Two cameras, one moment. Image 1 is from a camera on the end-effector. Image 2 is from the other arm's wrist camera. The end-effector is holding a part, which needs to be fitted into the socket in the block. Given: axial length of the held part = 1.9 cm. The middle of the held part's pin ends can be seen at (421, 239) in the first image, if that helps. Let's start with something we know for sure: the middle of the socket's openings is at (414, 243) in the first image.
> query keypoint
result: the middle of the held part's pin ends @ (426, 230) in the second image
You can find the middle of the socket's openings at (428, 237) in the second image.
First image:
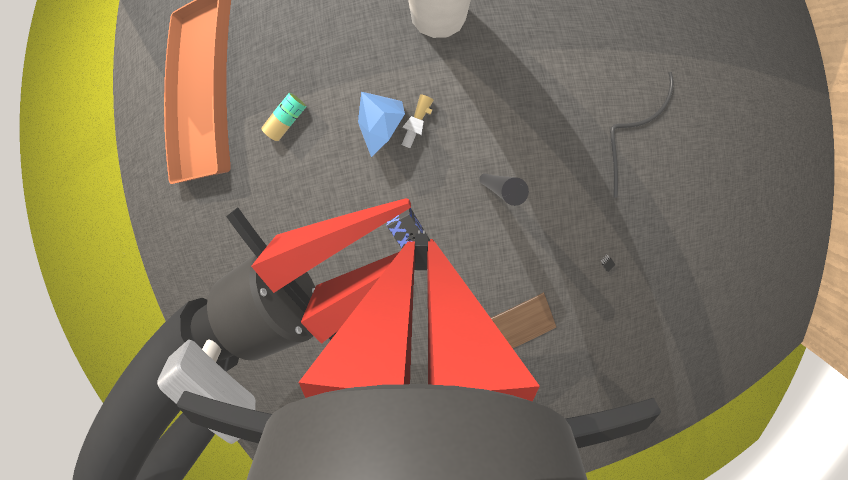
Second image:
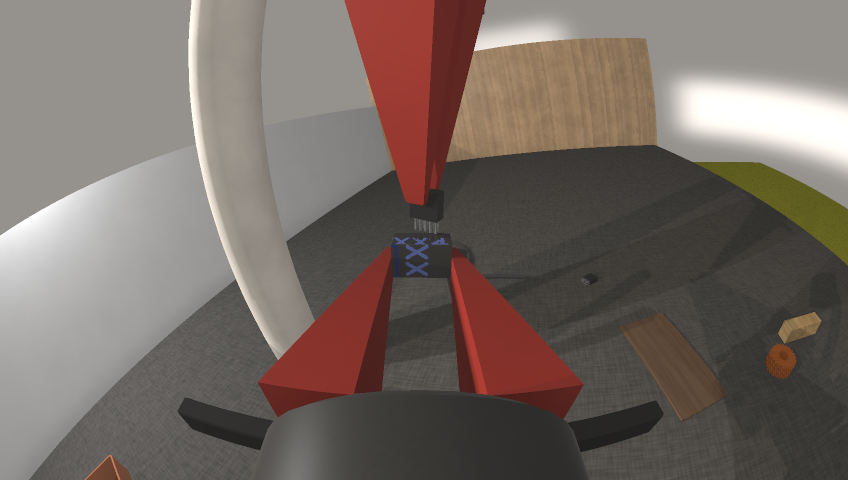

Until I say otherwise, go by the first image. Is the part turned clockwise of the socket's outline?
Yes.
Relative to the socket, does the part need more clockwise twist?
No.
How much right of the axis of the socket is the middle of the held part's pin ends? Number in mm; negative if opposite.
4.0
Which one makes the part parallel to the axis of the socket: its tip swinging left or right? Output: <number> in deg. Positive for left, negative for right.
5.0
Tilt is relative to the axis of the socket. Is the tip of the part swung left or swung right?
It's swung right.
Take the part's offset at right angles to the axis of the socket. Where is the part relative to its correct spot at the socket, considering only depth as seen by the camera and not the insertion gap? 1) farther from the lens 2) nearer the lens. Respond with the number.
2
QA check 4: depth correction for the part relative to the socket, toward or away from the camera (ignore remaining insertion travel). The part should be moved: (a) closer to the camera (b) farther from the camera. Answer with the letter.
b
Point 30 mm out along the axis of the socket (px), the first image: (418, 272)
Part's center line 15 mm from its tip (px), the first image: (421, 254)
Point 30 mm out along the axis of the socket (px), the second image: (429, 170)
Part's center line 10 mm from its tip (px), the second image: (426, 209)
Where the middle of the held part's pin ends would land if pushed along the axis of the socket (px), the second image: (426, 234)
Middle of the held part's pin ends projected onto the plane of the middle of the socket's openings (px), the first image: (421, 238)
